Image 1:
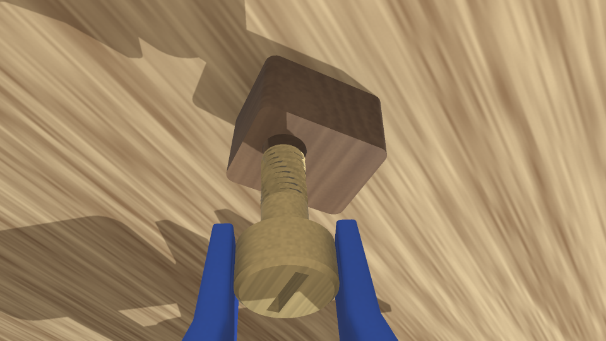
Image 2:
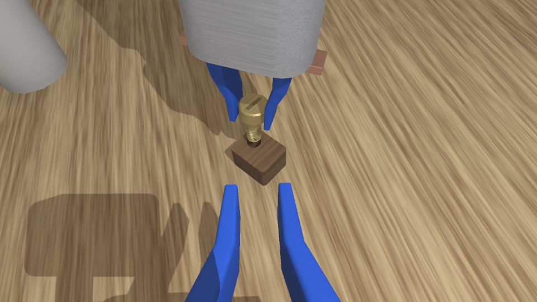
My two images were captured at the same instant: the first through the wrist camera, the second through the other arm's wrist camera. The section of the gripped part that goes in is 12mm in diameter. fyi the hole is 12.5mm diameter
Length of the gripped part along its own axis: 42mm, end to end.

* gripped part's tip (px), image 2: [253, 136]
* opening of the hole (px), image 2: [254, 141]
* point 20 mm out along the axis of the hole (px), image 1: [280, 205]
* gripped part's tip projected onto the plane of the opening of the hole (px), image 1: [283, 147]
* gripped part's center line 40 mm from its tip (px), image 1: [286, 285]
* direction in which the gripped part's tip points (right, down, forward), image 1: [-0.05, -0.70, 0.72]
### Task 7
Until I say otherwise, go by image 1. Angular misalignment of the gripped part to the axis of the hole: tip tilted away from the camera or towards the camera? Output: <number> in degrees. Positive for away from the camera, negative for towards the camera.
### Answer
1.5
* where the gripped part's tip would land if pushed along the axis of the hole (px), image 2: [254, 140]
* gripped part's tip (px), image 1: [283, 159]
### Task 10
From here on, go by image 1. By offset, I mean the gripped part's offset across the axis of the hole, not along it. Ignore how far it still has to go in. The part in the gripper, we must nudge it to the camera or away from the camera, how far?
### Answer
Away from the camera, 1 mm.
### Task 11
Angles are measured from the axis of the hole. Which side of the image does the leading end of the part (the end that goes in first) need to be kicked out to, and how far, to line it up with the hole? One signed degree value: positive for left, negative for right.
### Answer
-4.2°
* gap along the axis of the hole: 5 mm
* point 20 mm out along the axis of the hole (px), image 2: [252, 127]
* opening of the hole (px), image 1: [284, 150]
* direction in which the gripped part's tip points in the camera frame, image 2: [-0.03, 0.55, 0.83]
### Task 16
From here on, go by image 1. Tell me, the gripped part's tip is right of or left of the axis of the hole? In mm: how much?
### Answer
0 mm
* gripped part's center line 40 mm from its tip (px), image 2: [253, 105]
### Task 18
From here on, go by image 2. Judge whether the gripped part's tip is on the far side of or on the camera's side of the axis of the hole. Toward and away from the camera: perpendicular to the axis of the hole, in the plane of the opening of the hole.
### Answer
far side
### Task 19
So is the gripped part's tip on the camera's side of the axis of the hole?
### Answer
no
